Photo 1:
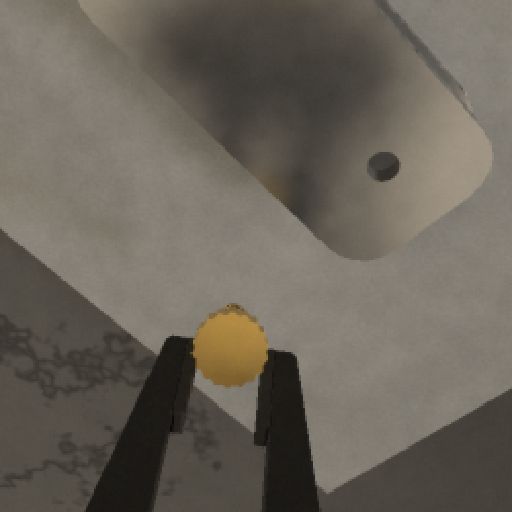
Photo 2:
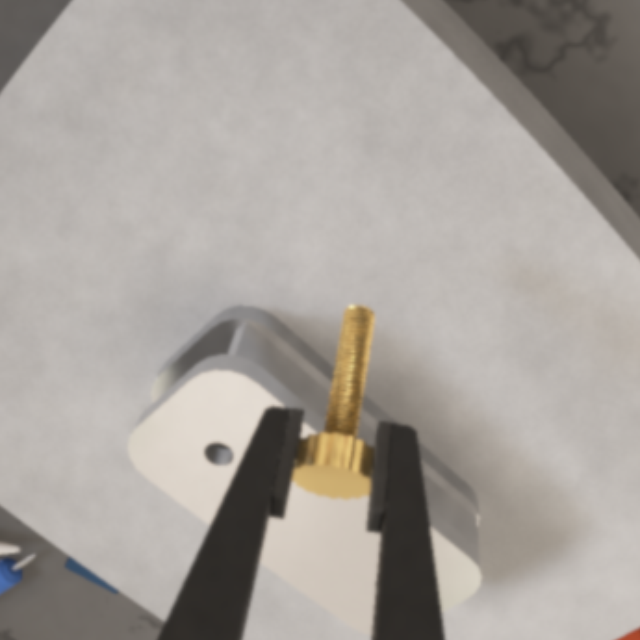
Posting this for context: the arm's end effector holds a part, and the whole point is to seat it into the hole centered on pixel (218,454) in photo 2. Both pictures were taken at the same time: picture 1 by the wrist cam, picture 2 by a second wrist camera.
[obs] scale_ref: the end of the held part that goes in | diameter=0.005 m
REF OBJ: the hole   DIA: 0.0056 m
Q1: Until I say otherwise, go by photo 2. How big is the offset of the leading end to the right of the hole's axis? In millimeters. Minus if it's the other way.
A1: 17.4
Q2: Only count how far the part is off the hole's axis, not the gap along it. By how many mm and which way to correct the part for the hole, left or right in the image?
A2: 17.4 mm left
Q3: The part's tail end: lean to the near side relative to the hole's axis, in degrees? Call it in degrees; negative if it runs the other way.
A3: -25
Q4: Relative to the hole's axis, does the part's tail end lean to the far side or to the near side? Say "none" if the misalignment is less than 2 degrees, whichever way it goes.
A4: far side
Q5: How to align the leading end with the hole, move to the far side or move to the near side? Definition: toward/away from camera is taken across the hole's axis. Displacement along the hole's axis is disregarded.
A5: far side
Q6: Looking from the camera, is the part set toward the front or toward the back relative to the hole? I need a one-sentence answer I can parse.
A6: It is set toward the front.
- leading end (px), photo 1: [232, 316]
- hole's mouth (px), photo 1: [383, 166]
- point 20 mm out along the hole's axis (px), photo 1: [394, 223]
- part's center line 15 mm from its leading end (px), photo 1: [231, 332]
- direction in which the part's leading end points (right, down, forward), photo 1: [0.05, -0.15, 0.99]
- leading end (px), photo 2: [359, 313]
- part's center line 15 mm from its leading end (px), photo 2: [346, 396]
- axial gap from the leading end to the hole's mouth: 1.1 mm
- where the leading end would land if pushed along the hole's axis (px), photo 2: [360, 309]
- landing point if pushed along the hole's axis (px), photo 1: [233, 313]
